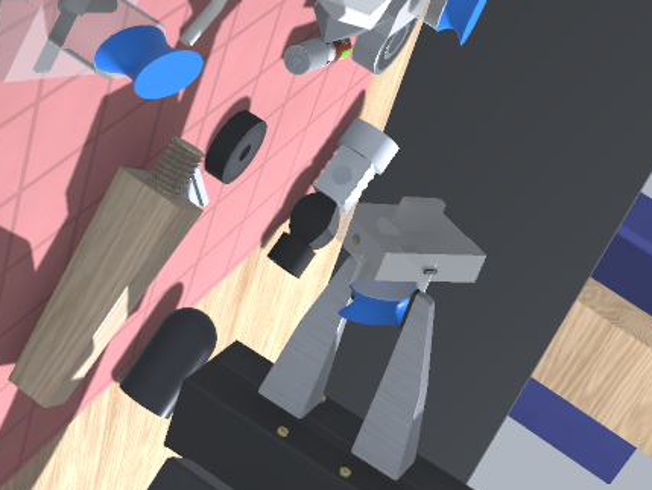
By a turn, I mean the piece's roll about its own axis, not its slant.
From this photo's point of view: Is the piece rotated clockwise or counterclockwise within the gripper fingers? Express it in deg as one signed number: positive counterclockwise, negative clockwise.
-31
